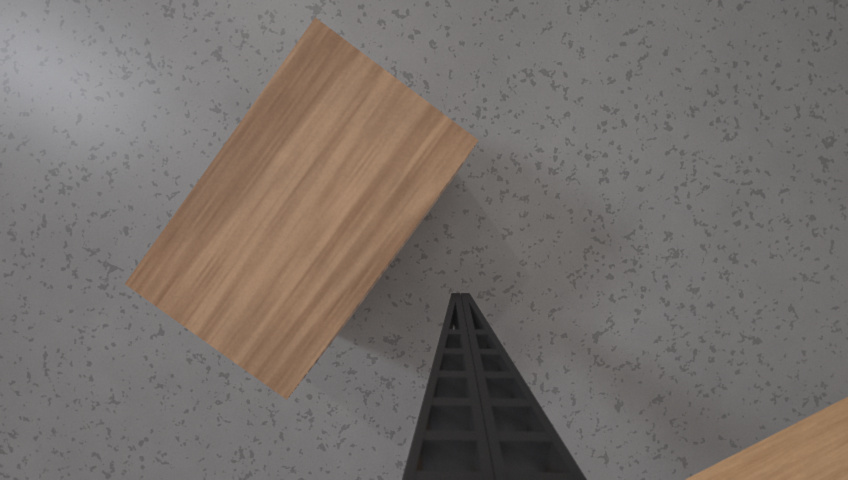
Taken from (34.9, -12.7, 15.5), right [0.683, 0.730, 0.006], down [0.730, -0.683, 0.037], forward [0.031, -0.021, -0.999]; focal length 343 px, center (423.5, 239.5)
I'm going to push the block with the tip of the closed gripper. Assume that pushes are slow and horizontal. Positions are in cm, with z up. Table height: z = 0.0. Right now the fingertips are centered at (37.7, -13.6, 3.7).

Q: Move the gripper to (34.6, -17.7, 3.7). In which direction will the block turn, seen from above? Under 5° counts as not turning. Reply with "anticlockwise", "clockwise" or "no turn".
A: clockwise
